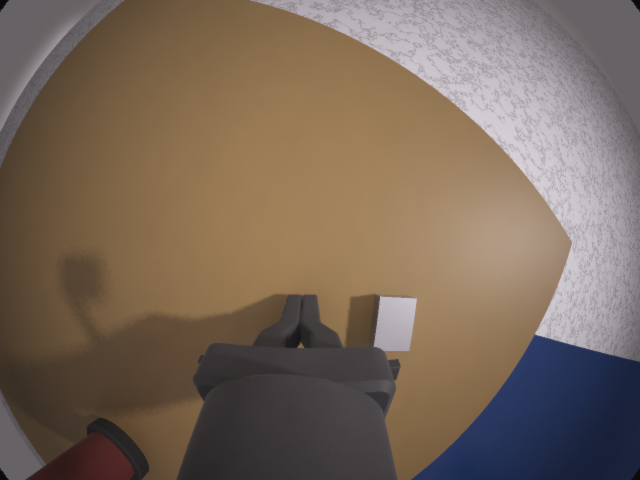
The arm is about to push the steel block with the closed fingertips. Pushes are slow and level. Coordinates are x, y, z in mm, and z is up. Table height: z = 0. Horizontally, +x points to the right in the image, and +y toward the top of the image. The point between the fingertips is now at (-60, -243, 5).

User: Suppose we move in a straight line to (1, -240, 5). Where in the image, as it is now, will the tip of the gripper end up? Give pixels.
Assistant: (391, 300)

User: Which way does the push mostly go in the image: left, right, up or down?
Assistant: right

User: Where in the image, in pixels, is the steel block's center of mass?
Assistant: (392, 322)

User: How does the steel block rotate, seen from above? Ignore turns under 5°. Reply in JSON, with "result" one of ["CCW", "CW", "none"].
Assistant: {"result": "CW"}

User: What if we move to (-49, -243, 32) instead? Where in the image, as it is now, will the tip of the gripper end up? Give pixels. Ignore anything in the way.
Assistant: (318, 314)

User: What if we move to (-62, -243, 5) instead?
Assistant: (299, 306)

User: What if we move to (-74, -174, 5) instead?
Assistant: (283, 206)

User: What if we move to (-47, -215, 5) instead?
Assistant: (322, 265)
